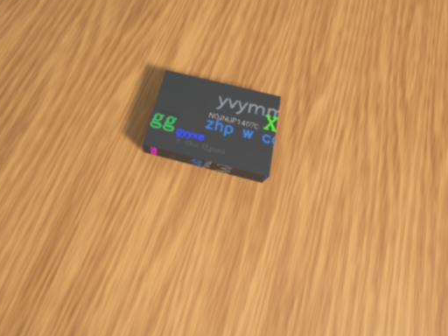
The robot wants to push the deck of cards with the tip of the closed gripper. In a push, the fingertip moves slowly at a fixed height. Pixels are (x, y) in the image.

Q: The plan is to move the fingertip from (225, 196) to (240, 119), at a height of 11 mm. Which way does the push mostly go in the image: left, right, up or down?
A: up

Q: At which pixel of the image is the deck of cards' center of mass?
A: (212, 124)

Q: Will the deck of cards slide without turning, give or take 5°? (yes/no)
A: no
